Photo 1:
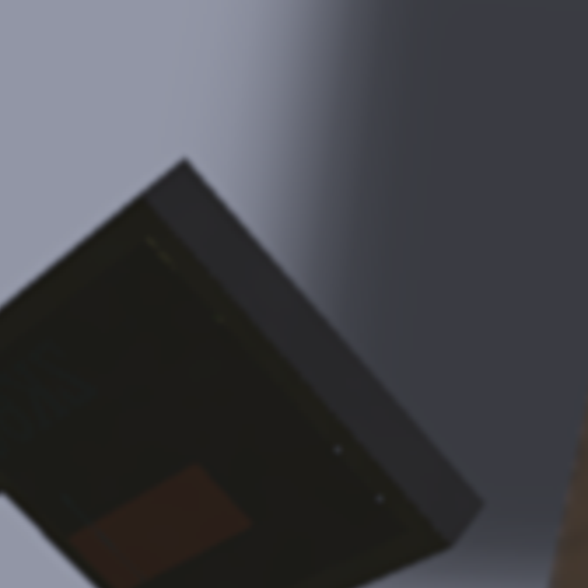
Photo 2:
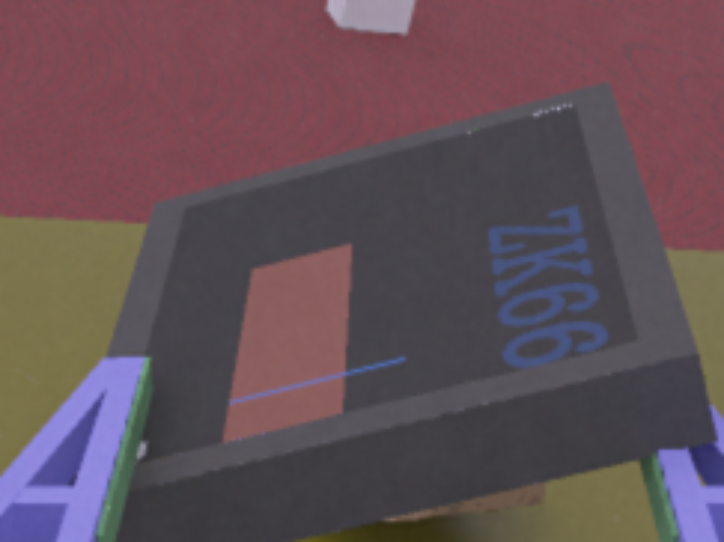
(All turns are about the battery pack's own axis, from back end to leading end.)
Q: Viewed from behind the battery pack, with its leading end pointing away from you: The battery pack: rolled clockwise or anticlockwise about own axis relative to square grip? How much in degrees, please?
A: anticlockwise, 16°

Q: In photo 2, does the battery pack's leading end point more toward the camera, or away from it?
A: away
